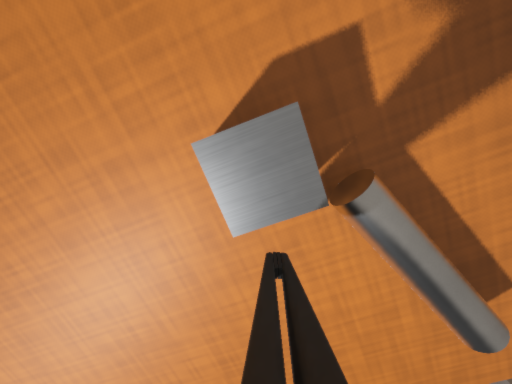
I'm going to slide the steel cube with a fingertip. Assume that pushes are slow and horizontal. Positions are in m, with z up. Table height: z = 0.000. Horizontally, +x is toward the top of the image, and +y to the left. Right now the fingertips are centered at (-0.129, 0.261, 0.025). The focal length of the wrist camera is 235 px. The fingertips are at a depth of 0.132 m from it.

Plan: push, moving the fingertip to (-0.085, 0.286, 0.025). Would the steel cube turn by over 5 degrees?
Yes

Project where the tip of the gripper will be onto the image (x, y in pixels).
(230, 180)

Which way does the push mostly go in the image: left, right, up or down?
up

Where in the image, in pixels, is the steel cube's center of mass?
(262, 165)

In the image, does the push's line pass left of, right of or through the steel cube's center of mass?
Left of it
